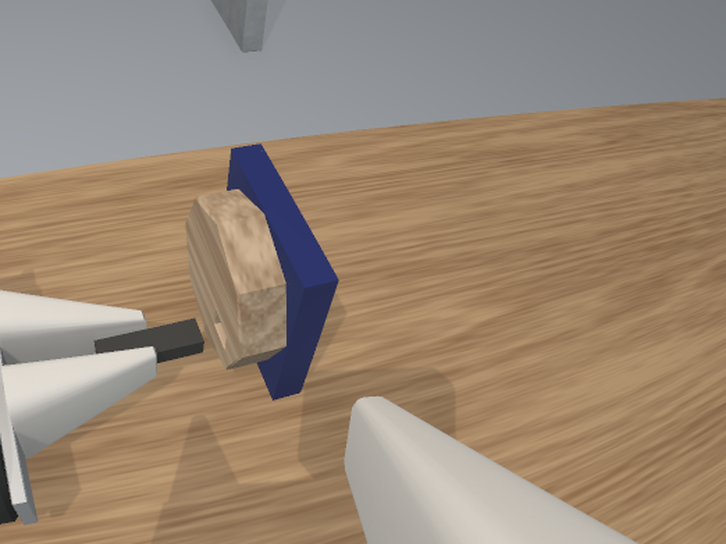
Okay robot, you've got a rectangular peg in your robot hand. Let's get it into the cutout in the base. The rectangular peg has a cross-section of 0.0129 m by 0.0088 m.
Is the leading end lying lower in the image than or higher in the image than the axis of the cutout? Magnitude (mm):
lower, 0.1 mm
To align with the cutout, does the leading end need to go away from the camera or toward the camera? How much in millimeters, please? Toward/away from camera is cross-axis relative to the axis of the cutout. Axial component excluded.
Hard to tell from this view: probably between 8.0 mm toward and 3.0 mm away. I'd look again from closer, or from another side.
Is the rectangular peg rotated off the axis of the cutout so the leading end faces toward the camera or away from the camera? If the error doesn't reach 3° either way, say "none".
none
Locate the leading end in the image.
(199, 335)
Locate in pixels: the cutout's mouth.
(220, 330)
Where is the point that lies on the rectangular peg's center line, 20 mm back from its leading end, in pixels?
(155, 345)
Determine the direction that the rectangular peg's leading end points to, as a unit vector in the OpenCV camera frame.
[0.95, -0.19, 0.23]
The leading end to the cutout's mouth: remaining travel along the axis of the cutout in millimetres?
9.7 mm
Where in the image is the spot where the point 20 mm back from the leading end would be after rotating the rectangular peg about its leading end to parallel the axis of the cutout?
(155, 345)
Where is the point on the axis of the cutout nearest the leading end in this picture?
(199, 334)
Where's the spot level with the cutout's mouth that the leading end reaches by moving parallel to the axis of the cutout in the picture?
(220, 330)
